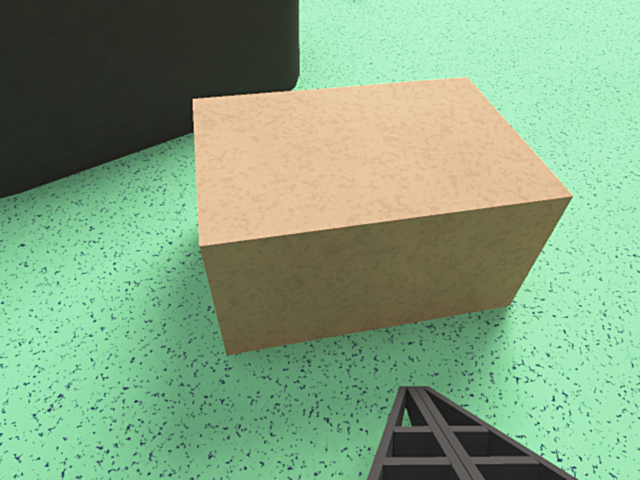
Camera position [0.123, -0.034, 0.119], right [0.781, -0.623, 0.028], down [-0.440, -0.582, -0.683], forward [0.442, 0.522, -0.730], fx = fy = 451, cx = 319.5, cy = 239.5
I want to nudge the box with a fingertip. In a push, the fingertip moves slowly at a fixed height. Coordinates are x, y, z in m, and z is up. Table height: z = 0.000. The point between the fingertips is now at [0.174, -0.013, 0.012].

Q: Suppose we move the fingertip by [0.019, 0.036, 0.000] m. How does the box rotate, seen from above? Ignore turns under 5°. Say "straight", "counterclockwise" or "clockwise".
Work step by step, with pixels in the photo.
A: The push goes from [413, 395] to [370, 271].
In the photo, it goes mostly up.
The center of mass is at [355, 205]. Projected to the push's height, it's at [352, 231].
The push's line passes through the center of mass.
Pushing up, through the center of mass, slides it with almost no turn.
Answer: straight

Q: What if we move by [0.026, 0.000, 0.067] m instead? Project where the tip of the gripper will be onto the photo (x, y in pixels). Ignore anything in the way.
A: [592, 129]

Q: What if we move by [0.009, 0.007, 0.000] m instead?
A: [415, 354]
